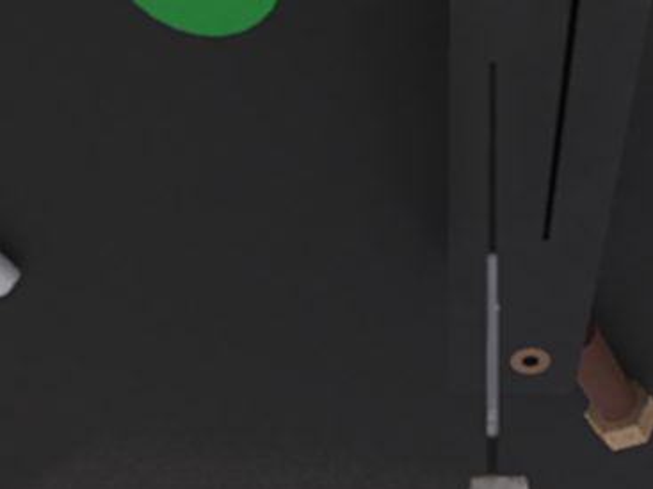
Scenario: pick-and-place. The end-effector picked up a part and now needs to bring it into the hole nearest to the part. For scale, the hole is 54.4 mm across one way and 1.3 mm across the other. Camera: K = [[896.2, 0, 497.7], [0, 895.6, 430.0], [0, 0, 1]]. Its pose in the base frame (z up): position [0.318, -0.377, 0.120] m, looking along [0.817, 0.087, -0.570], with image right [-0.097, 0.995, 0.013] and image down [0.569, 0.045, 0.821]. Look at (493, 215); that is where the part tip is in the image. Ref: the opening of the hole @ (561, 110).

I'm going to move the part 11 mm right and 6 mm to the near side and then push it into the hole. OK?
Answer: Not yet. Swing the part's tail end 4° to the near side, pivoting on its tip. Turn it 3° clockwise, as seen from its tail end. Then make that move, and push it straight in.

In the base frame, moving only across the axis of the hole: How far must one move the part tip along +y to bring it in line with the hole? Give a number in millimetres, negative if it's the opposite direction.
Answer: 10

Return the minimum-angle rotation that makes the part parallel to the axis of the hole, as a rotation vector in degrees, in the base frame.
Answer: [0, -4, 0]

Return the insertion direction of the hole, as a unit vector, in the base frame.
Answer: [0.00, 0.00, -1.00]

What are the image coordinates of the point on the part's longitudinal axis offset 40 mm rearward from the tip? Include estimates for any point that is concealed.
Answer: (493, 446)

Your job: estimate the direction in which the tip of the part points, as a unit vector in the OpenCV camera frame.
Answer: [0.00, -0.86, 0.51]

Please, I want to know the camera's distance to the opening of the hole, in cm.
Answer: 14.8 cm

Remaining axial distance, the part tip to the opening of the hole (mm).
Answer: 16 mm

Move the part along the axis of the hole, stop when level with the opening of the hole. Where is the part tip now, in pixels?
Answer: (492, 146)

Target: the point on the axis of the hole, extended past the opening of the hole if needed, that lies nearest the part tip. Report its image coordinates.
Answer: (567, 180)
